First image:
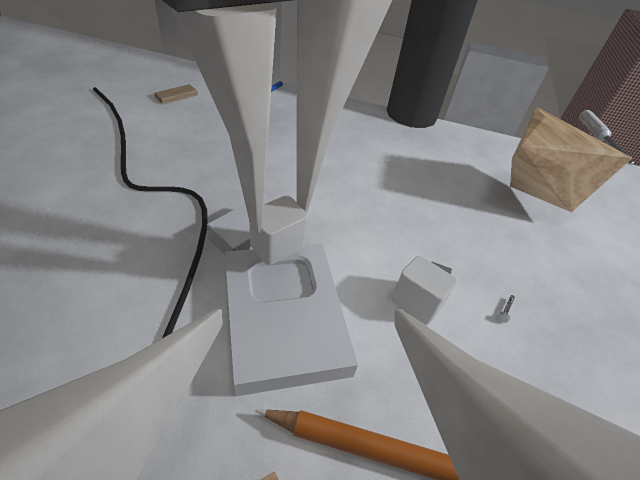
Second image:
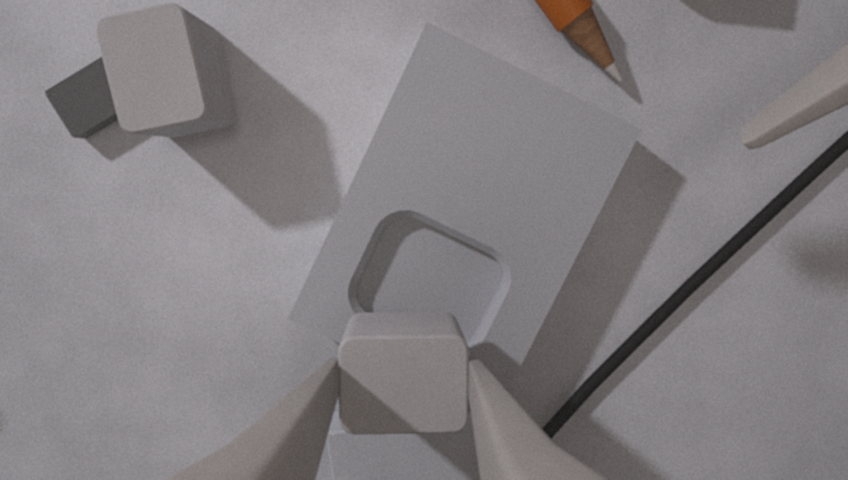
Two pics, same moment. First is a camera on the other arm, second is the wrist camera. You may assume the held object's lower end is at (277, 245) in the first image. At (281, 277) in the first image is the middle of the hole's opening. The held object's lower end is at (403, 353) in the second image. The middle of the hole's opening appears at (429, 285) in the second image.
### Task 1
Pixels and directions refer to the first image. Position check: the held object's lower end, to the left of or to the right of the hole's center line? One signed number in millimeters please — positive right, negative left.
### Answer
-4
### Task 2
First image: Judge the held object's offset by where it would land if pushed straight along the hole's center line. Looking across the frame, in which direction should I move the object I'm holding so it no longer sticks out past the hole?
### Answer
To the right.
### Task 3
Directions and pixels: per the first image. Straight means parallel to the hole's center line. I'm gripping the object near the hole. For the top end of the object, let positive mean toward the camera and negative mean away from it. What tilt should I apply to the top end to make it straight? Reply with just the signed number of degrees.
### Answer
-3
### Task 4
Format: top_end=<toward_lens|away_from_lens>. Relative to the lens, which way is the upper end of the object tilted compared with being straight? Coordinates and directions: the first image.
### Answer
top_end=toward_lens
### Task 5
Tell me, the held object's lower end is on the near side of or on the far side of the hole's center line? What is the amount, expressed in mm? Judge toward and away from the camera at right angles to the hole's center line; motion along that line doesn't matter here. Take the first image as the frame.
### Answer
17 mm to the far side
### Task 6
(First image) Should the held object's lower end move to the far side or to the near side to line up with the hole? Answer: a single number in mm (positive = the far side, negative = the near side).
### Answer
-17
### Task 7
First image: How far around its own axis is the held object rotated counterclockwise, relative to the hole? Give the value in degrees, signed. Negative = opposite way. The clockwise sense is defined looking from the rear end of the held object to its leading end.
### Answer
26
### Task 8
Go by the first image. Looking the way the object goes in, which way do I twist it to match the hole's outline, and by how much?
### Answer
Clockwise, 26°
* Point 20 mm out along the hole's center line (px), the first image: (283, 255)
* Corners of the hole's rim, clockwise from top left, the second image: (392, 208), (513, 265), (465, 361), (346, 305)
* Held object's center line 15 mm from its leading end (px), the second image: (403, 369)
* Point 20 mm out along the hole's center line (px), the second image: (431, 301)
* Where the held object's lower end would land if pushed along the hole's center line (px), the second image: (403, 343)
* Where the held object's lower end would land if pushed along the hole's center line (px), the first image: (276, 256)
